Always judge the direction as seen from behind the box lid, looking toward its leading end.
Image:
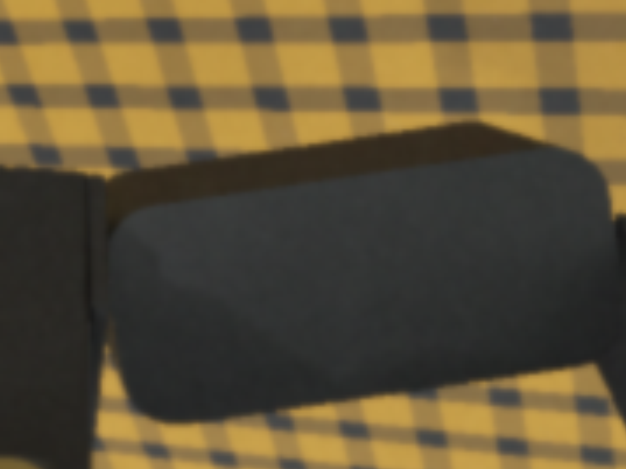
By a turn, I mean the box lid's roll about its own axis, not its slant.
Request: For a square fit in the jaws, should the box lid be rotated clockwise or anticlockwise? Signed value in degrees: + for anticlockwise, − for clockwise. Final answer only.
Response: -12
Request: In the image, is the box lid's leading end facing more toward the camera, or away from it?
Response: Away
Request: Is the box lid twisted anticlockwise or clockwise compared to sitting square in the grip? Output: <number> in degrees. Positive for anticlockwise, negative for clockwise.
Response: 12
